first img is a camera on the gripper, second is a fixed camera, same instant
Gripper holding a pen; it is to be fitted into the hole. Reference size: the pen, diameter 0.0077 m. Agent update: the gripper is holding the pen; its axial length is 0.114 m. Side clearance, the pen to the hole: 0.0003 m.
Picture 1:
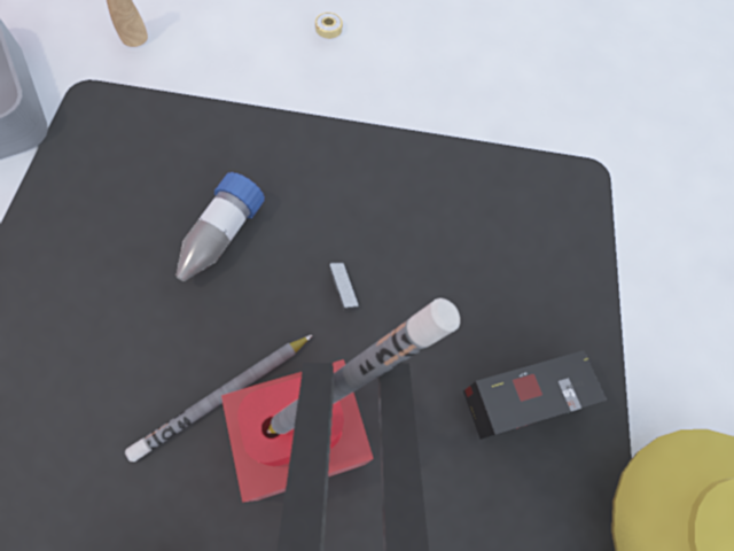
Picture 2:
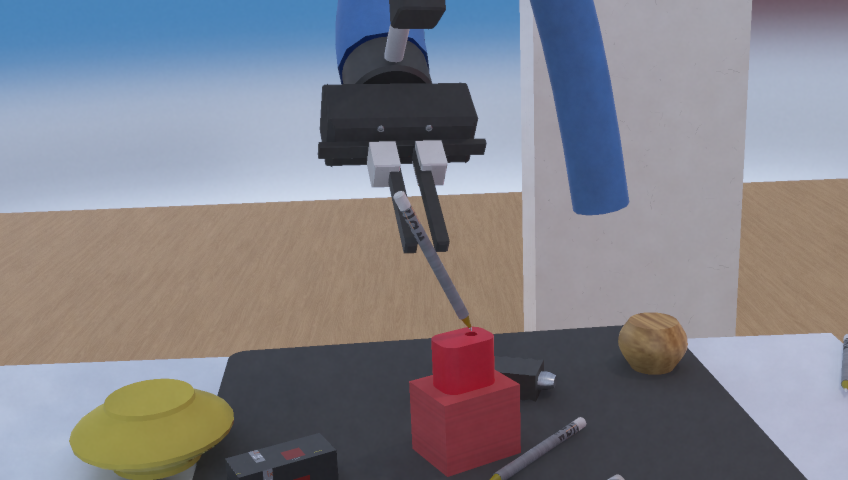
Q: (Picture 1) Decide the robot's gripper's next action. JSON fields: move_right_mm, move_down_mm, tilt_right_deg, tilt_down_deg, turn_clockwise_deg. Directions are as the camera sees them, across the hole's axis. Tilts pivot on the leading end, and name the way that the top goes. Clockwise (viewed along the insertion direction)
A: {"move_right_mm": 0.9, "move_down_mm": -1.7, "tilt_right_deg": -25, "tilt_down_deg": 7, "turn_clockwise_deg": 0}
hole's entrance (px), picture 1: [271, 427]
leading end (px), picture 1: [268, 431]
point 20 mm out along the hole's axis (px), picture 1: [266, 420]
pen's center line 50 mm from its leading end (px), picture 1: [323, 395]
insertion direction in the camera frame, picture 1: [-0.07, 0.40, 0.92]
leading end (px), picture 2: [471, 330]
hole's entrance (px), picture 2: [471, 333]
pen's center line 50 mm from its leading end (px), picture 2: [440, 273]
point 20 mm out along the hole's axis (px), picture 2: [470, 305]
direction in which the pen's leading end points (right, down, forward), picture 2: [0.43, 0.79, 0.44]
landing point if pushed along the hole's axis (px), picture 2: [471, 332]
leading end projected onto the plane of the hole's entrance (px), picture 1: [269, 432]
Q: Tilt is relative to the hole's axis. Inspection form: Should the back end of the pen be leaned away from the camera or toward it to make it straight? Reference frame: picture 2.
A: The back end should be leaned 14.2° away from the camera.
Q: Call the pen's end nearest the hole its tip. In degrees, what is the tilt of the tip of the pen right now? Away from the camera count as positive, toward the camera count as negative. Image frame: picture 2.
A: +14.2°
